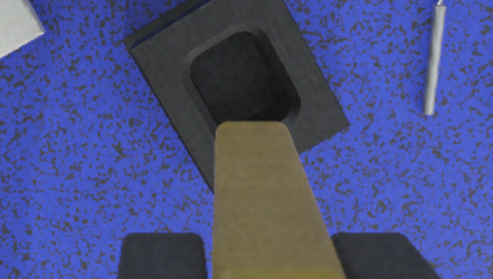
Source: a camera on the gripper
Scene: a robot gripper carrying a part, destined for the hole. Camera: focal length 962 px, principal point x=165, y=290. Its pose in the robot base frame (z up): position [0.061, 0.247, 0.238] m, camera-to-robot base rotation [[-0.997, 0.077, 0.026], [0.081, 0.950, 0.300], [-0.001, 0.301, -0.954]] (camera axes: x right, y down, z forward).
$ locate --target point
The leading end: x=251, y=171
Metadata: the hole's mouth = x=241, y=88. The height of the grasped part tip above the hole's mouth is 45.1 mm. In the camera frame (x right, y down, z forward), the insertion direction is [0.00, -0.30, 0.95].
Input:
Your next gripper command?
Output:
Swing the part's rear end 3 degrees to the right, pivoting on its leading end. Twist it 31 degrees anticlockwise, as seen from its rear end. Move the part 2 mm to the right and 9 mm toward the top of the picture. Then slide it straight in.
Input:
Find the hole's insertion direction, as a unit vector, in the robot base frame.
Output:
[0.00, 0.00, -1.00]
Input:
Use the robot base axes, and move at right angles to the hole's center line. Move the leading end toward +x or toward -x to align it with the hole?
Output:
-x
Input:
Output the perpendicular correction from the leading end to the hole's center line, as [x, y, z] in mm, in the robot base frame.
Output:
[-2.2, -8.6, 0.0]
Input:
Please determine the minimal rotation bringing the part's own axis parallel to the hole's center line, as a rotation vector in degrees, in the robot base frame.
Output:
[2, -3, 0]
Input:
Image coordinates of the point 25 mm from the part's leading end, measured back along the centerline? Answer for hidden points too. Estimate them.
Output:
x=256, y=209
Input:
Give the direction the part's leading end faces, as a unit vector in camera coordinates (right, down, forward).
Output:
[0.05, -0.33, 0.94]
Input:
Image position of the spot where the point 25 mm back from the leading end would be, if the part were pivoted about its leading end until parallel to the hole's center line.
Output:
x=266, y=203
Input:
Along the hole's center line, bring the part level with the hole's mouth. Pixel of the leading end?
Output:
x=233, y=131
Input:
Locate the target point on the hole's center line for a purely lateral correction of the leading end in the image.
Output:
x=261, y=117
